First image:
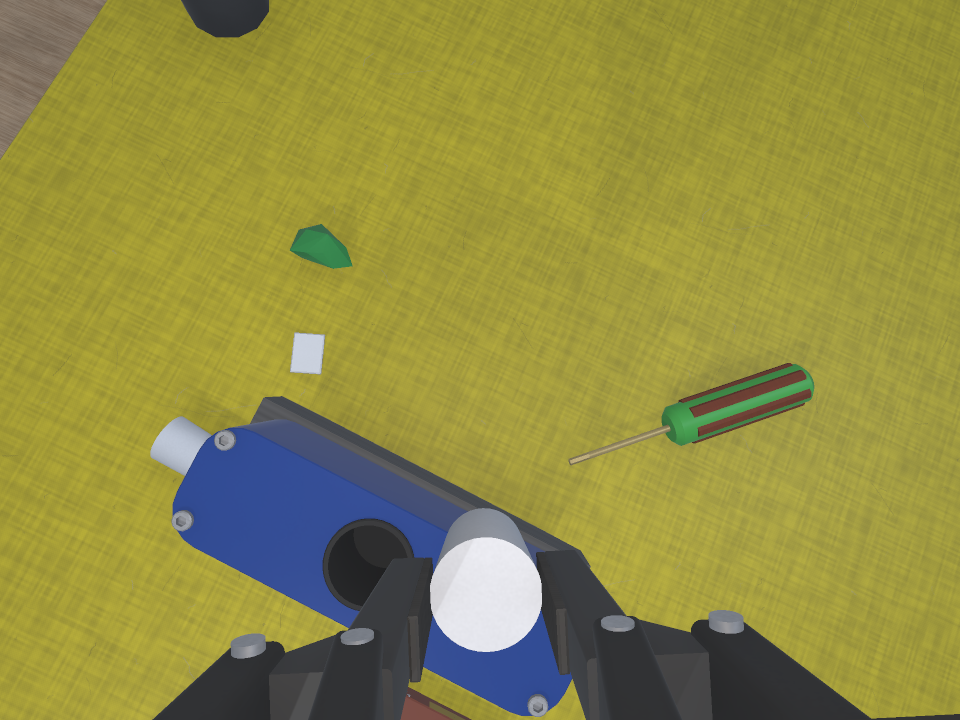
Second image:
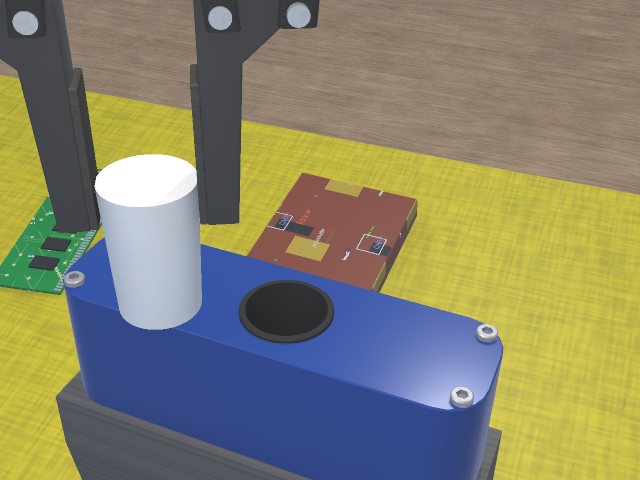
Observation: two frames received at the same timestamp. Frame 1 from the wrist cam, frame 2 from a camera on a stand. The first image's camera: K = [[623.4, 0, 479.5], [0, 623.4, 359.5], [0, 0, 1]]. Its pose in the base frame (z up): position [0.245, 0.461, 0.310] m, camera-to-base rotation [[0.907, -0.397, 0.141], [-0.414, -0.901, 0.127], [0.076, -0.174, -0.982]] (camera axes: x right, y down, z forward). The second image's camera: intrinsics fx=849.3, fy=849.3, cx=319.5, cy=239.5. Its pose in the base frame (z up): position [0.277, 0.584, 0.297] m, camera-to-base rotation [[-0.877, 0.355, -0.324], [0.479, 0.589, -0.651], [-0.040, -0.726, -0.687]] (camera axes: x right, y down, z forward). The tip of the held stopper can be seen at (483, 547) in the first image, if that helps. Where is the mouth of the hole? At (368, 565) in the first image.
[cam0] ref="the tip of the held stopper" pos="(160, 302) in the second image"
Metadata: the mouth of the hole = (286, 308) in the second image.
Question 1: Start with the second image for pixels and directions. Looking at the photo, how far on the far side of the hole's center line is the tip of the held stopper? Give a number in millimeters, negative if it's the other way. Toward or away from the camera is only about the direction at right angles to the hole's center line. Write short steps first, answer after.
The second image: tip at (160, 302), hole at (286, 308)
The first image: tip at (483, 547), hole at (368, 565)
Let g be the gap along the axis, d the offset away from the second image's camera, and s the offset to the right in the second image
s ≈ -31.7 mm
In the second image it looks 1.5 mm out along the axis: 0.77 g + 0.64 d + 0.06 s = 1.5
In the first image it looks 23.3 mm across the axis (right is positive): 0.55 d - 0.83 s = 23.3
Solving: g = 9.0 mm, d = -5.5 mm
Answer: -5.5
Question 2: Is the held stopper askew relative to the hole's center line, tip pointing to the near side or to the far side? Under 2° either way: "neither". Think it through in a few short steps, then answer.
If it were straight, the held stopper would be seen about 51° from end-on
It's seen about 51° from end-on
Its rear end leans 51 - 51 = 0°
Answer: neither
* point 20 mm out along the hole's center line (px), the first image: (353, 590)
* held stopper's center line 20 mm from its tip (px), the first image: (485, 571)
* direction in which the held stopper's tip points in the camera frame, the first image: [-0.01, 0.03, 1.00]
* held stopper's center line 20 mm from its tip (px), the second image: (153, 236)
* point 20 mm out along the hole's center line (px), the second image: (286, 246)
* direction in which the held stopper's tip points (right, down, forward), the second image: [-0.02, 0.82, 0.57]
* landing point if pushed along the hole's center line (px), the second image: (163, 330)
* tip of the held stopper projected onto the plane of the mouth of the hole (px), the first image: (483, 538)
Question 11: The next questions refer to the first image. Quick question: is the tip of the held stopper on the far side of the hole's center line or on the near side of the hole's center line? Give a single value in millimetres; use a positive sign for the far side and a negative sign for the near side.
-15.9
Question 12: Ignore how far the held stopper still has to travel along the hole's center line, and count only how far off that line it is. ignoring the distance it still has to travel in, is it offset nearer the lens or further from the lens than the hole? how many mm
nearer the lens, 15.9 mm
